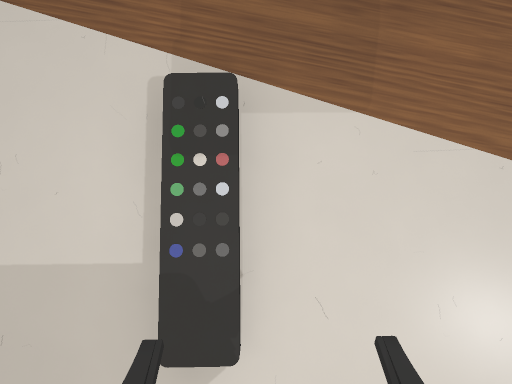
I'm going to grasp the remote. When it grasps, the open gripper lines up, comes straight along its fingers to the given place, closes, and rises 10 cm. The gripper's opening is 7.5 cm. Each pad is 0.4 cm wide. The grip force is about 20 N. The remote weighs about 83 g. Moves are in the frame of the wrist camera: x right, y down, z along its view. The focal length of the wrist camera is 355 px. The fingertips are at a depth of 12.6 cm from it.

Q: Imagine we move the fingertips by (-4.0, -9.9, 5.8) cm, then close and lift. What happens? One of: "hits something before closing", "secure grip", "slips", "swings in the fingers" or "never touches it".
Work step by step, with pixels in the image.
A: Open fingertips: (116, 104) and (261, 103)
Their height above the table: 2.6 cm
Way in: clear.
Between the pads: nothing. They close 1.1 cm short of it.
Answer: never touches it
